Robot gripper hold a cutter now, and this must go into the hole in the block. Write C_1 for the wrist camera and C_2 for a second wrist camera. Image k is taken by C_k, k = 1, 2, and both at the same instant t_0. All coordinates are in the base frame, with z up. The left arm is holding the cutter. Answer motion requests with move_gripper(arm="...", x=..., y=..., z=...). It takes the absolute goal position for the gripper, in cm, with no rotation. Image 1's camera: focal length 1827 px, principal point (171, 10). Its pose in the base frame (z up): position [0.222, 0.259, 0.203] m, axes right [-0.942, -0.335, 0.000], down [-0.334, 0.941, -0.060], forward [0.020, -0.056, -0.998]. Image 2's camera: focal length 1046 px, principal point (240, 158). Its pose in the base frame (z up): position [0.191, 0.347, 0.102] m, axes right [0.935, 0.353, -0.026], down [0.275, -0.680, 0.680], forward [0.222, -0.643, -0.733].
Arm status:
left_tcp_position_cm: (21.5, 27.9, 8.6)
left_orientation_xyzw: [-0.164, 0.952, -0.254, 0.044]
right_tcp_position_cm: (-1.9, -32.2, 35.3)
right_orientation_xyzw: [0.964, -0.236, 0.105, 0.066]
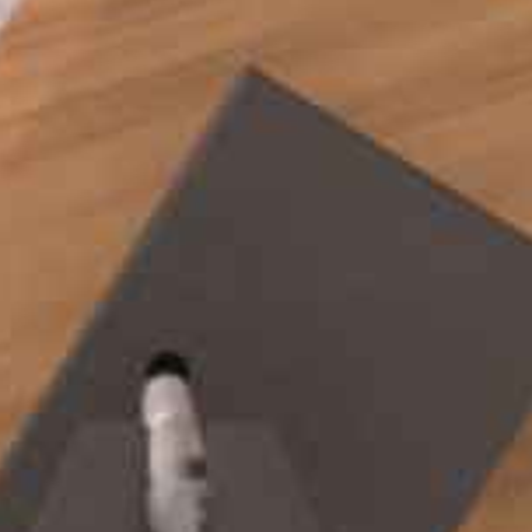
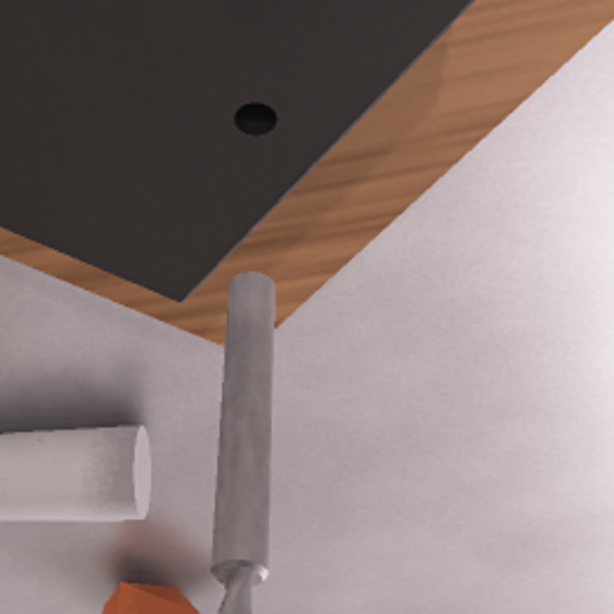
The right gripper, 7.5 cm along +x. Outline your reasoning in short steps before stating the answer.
Now at (-1.9, -32.2, 35.3)
Move by (7.5, 0.0, 0.0)
x: -1.9 + 7.5 = 5.6
y: -32.2 + 0.0 = -32.2
z: 35.3 + 0.0 = 35.3
Answer: move_gripper(arm="right", x=5.6, y=-32.2, z=35.3)
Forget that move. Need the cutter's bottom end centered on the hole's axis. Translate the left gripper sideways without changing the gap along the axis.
move_gripper(arm="left", x=21.5, y=28.0, z=8.6)
